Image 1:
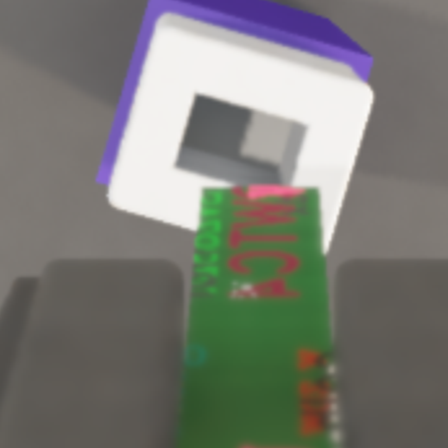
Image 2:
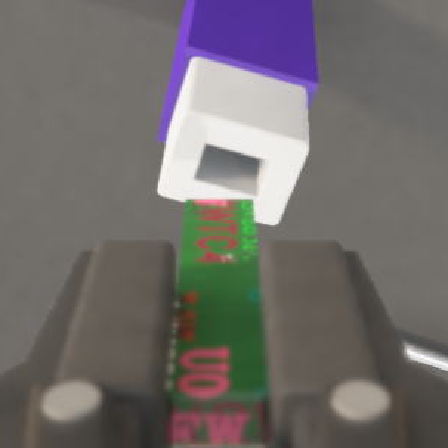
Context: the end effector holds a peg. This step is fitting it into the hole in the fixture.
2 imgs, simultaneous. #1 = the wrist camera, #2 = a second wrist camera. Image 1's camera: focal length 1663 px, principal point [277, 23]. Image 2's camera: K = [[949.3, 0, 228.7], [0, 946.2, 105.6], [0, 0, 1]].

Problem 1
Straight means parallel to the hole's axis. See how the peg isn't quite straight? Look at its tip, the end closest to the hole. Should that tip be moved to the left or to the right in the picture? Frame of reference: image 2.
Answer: Right

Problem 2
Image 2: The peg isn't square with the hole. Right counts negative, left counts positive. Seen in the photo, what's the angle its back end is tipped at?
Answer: -2°

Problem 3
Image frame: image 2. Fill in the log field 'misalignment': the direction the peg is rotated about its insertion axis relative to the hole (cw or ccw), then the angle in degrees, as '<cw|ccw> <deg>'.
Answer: ccw 17

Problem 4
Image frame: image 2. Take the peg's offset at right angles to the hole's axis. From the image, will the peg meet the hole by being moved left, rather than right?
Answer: No

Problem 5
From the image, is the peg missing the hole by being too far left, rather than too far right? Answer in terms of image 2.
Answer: Yes

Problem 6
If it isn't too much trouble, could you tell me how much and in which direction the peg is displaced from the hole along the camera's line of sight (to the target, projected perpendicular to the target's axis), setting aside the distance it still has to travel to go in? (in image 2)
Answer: 3.4 mm toward the camera

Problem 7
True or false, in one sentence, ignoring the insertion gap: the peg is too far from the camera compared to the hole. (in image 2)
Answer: False, it is not too far from the camera.

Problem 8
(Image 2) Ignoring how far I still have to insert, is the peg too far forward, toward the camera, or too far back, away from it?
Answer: It's too far forward.

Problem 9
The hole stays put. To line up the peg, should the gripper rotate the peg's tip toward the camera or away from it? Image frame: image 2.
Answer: Rotate the tip 13° toward the camera.
